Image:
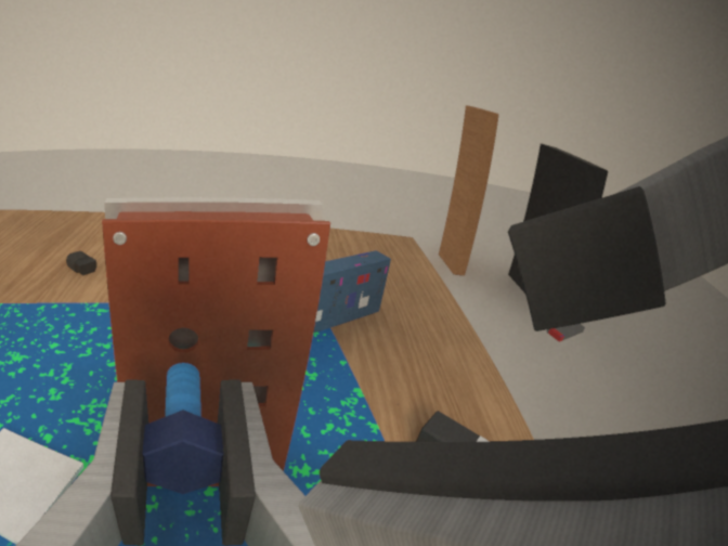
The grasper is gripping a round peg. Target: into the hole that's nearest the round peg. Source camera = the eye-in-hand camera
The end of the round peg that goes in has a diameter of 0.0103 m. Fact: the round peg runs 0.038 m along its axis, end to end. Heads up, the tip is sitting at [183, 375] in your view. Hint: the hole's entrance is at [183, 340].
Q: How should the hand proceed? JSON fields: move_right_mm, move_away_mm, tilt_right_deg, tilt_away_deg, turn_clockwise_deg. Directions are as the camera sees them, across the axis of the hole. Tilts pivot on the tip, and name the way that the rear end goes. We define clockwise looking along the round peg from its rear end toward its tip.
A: {"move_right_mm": 0.1, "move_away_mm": 0.0, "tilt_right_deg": 0, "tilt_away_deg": 0, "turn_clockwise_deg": 0}
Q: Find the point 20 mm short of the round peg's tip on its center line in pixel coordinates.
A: [183, 420]
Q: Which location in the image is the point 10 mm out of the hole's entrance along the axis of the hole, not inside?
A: [183, 357]
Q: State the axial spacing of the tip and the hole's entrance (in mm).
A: 19.5
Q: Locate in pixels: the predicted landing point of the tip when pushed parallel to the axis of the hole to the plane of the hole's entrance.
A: [183, 340]
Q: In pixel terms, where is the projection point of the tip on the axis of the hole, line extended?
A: [183, 375]
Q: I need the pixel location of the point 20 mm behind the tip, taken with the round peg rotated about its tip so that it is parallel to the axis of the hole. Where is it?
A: [183, 420]
